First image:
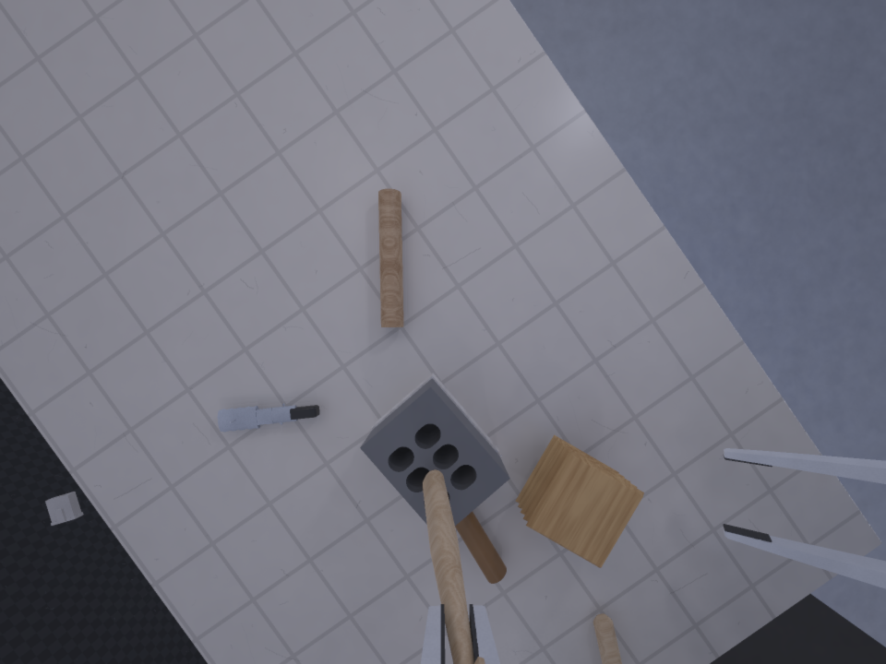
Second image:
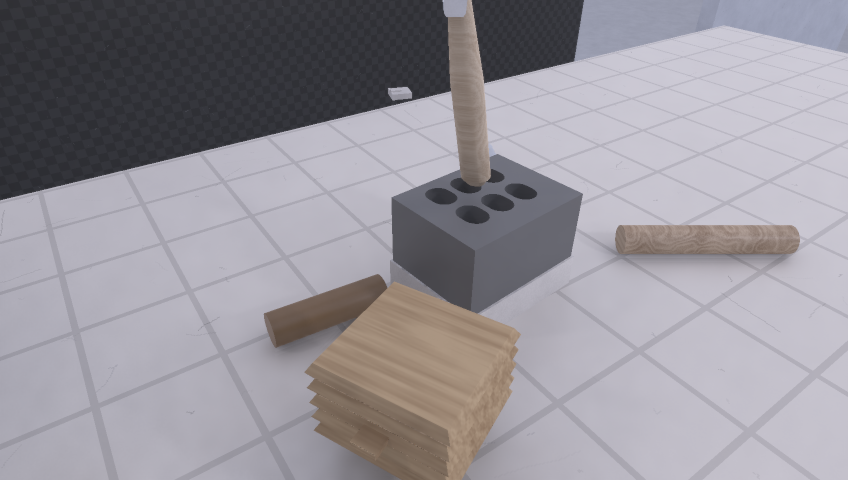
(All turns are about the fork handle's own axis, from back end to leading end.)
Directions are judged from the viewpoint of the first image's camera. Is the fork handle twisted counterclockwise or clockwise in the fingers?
clockwise

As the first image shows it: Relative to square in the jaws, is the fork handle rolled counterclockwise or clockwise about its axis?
clockwise

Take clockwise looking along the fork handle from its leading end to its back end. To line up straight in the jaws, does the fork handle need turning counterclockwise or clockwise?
clockwise

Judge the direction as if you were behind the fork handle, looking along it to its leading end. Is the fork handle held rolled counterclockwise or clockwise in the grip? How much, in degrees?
clockwise, 26°
